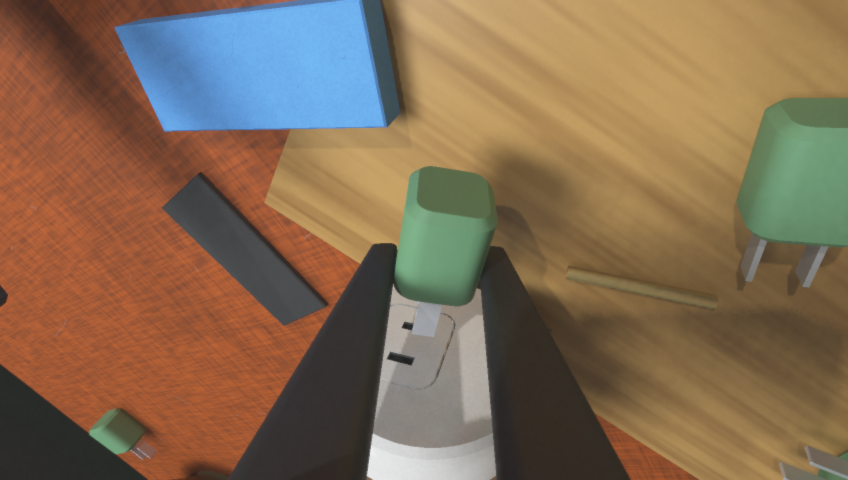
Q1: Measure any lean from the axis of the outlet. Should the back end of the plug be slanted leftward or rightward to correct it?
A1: It should be slanted leftward.
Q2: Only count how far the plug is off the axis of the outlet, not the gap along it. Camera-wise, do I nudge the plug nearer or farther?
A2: nearer
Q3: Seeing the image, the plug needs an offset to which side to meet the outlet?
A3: The left
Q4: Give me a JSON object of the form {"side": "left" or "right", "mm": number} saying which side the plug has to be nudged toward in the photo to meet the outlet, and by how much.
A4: {"side": "left", "mm": 5.0}
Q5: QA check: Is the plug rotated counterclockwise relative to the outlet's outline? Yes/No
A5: Yes
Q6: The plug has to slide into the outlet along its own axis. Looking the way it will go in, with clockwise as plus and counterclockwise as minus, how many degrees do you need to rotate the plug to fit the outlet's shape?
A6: +16°
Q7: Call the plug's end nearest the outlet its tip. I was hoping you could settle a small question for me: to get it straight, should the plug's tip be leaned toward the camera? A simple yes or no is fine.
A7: Yes
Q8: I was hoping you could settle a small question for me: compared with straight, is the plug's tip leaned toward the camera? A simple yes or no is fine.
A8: No
